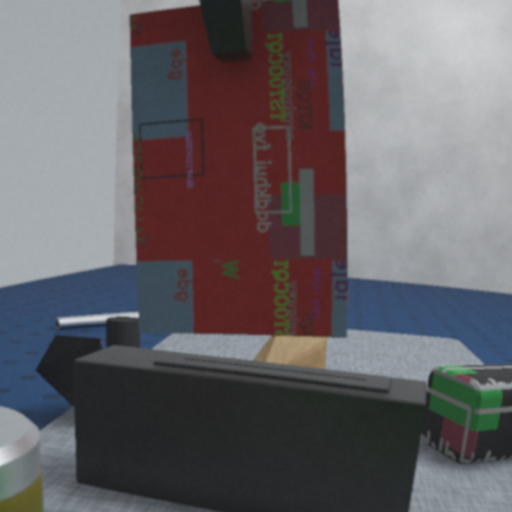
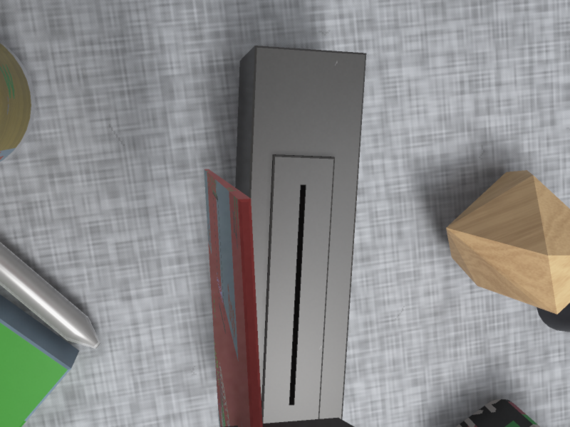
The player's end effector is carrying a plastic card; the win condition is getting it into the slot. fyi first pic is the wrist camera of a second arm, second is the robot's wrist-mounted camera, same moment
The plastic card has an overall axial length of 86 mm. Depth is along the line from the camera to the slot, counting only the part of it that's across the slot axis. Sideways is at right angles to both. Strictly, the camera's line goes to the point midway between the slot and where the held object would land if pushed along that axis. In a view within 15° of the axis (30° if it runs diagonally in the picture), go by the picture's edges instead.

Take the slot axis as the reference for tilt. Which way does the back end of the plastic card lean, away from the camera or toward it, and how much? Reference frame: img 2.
Toward the camera, 3 degrees.
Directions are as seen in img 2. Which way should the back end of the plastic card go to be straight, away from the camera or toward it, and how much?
Away from the camera, 3 degrees.
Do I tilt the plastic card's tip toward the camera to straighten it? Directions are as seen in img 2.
Yes.
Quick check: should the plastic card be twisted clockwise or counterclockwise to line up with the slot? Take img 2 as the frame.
clockwise
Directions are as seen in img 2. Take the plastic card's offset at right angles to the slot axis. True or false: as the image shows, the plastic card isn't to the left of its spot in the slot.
False
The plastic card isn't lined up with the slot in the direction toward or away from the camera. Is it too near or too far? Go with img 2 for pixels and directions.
Too near
